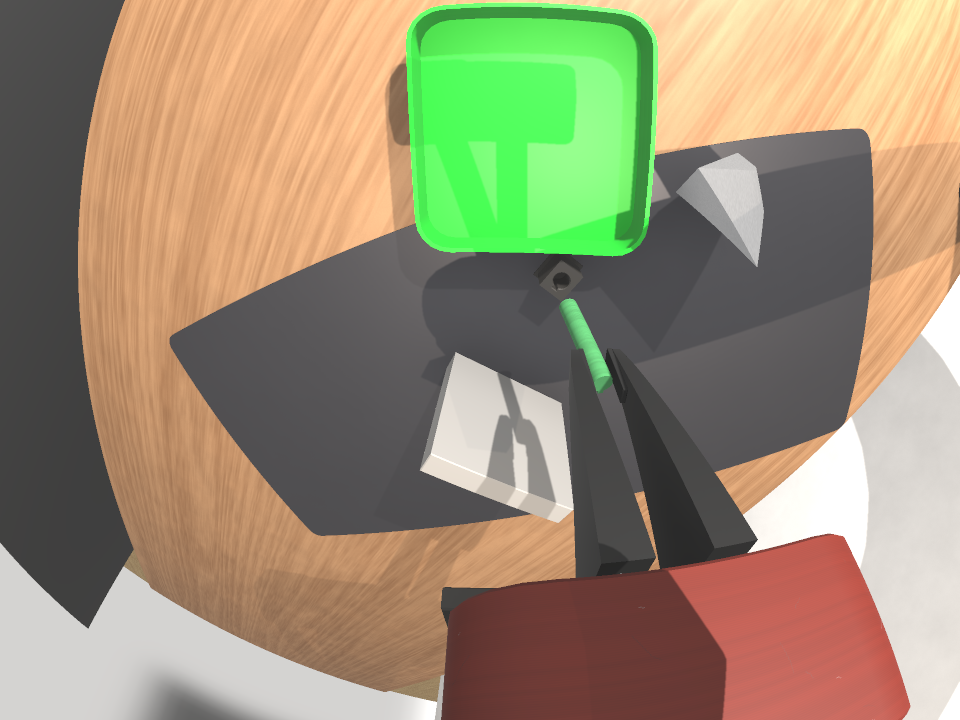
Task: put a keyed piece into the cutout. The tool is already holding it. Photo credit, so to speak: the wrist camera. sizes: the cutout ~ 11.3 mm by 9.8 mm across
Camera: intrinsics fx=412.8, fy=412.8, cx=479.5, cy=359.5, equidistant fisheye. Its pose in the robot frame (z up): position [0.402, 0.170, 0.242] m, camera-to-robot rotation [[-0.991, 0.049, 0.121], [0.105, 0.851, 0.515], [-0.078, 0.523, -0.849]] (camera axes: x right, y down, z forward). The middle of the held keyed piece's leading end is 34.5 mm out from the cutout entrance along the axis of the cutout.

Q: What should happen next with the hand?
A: Swing the keyed piece's back end 7° to the left and 16° nearer to the camera, pivoting on its tip. Turn it 38° clockwise, as seen from its back end. Then push it straight in.

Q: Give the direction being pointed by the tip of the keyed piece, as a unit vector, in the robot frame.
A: [0.18, -0.24, -0.95]

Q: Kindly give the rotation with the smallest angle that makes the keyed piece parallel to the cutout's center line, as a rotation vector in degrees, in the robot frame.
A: [14, 10, 0]

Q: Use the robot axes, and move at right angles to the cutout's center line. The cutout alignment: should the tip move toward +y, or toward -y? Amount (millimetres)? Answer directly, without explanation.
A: 0.3 mm -y

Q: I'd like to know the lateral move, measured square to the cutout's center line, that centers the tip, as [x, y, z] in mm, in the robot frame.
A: [-0.2, -0.3, 0.0]
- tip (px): (567, 306)
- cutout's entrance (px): (561, 281)
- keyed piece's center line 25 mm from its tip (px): (583, 339)
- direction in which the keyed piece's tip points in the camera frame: [-0.13, -0.70, 0.71]
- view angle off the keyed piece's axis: 42°
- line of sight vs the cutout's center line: 21°
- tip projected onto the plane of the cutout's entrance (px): (561, 281)
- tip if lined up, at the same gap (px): (568, 305)
